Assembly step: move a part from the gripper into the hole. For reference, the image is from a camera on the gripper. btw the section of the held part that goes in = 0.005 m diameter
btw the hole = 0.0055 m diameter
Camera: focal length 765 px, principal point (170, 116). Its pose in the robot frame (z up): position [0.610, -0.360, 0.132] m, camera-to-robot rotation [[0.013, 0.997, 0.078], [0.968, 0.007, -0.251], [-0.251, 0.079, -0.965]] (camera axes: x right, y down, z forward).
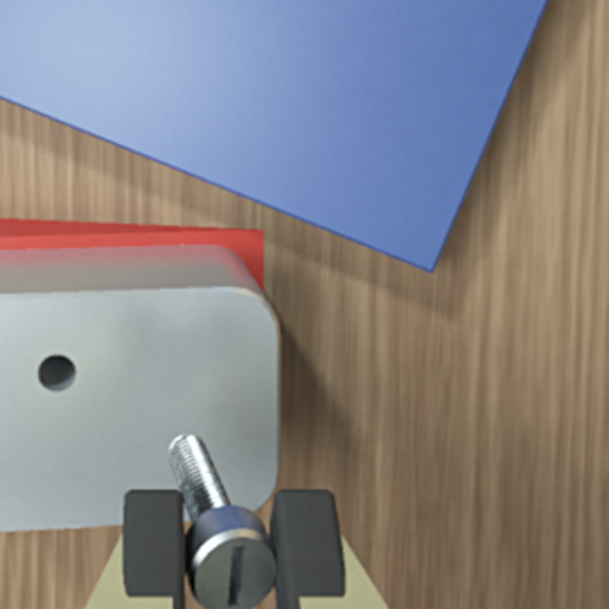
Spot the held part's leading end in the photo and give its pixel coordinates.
(186, 450)
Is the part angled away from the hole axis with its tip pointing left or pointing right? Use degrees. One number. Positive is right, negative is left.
-8
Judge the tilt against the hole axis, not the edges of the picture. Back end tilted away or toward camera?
away
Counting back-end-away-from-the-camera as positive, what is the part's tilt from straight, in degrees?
3 degrees
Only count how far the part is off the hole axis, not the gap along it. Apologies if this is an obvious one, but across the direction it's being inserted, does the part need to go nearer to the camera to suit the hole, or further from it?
nearer
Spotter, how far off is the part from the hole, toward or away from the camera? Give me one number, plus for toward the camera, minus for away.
-6 mm
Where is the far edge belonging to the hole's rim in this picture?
(57, 391)
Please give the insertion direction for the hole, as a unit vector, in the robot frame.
[0.00, -0.31, -0.95]
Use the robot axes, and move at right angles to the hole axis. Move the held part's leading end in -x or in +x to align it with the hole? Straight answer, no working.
-x
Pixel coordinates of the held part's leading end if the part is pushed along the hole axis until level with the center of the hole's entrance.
(180, 412)
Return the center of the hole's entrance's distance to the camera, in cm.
11.5 cm
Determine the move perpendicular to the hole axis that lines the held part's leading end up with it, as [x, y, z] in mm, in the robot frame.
[-6.6, -16.5, 5.4]
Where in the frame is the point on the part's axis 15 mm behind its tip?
(216, 526)
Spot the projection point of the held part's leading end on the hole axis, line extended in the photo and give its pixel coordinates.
(50, 407)
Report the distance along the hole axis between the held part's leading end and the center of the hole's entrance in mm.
11 mm
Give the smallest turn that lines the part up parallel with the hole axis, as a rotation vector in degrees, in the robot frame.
[8, -3, 1]
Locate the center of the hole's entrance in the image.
(57, 373)
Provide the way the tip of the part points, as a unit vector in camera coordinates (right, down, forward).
[-0.20, -0.13, 0.97]
